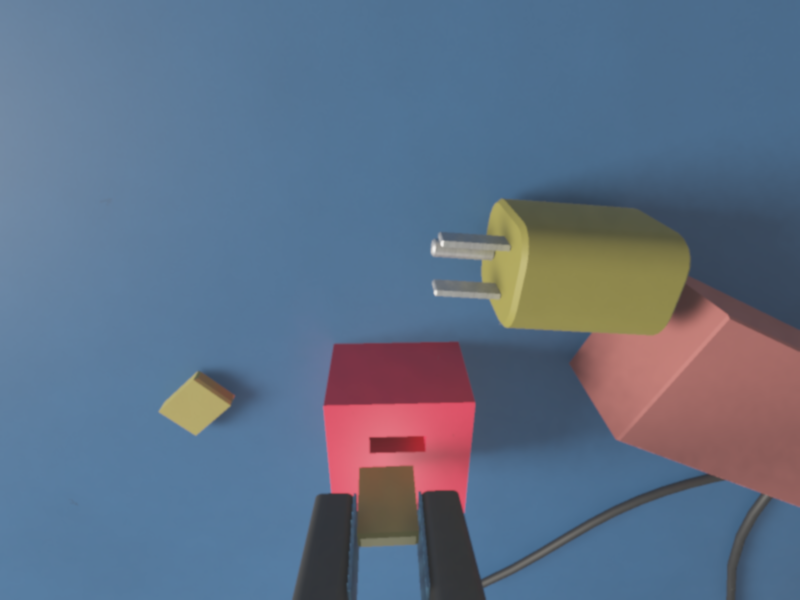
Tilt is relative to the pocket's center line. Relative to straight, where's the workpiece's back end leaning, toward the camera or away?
It's leaning away from the camera.
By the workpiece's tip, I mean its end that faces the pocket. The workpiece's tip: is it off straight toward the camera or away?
Toward, by 3°.
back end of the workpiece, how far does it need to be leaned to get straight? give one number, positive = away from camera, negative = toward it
-3°
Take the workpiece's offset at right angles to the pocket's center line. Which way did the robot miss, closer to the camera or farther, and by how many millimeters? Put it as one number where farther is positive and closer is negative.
+4.8 mm
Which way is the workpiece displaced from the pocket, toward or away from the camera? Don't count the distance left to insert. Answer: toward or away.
away
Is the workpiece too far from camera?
Yes
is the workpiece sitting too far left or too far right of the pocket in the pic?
too far left
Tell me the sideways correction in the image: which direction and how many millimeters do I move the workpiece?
Right, 3.4 mm
